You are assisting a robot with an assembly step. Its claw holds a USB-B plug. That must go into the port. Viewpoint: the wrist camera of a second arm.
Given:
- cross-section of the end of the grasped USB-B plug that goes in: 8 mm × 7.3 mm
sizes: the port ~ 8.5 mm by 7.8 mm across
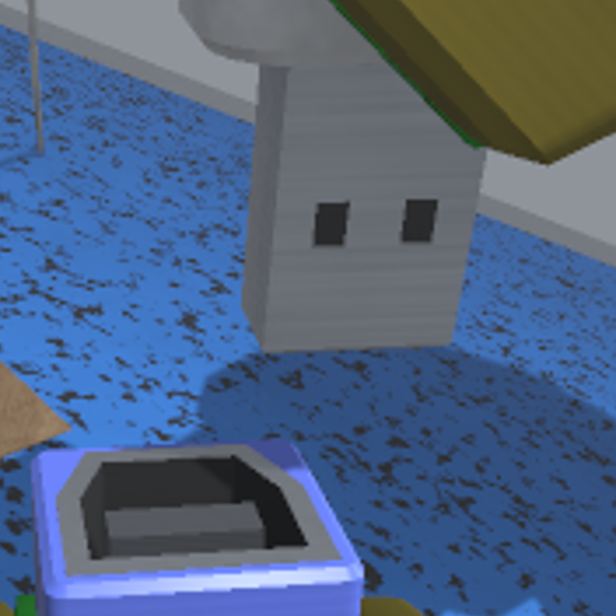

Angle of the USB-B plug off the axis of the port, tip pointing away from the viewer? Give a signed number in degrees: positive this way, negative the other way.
+5

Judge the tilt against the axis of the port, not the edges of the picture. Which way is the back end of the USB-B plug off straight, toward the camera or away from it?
Toward the camera, by 5°.

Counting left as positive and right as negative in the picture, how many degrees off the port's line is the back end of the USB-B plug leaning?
-2°

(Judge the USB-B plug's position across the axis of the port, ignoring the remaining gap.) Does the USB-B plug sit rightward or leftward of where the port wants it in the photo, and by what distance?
Rightward, 5.8 mm

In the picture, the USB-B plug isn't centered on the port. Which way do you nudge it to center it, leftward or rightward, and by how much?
Leftward, 5.8 mm

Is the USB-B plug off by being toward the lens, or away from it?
Away from the lens, 7.4 mm.
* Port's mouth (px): x=183, y=503
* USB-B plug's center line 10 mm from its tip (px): x=361, y=86
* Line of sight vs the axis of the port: 60°
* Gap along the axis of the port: 5.8 mm
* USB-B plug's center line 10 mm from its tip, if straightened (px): x=353, y=81
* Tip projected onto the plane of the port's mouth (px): x=322, y=432
